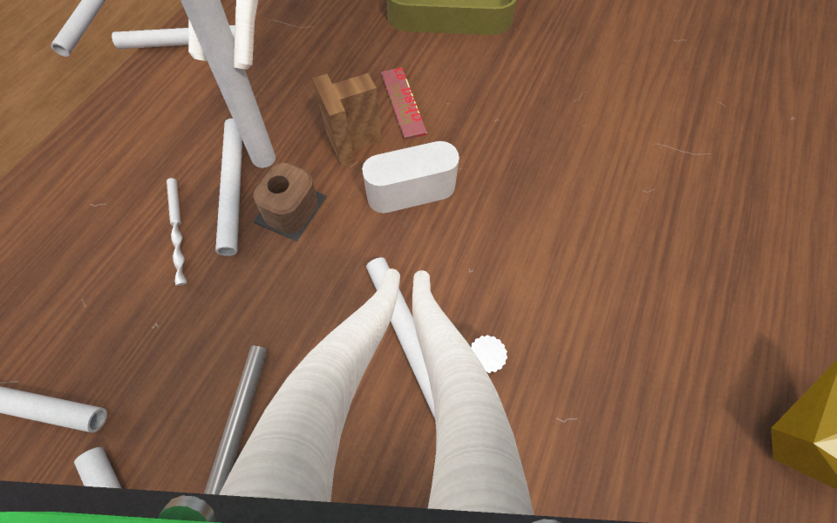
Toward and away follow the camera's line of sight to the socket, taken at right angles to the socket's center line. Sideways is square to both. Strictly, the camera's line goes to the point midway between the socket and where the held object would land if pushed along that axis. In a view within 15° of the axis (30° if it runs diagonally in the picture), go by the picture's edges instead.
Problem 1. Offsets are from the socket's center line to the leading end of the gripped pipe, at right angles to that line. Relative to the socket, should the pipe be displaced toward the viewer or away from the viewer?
Away from the viewer
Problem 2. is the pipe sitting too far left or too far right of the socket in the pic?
too far left
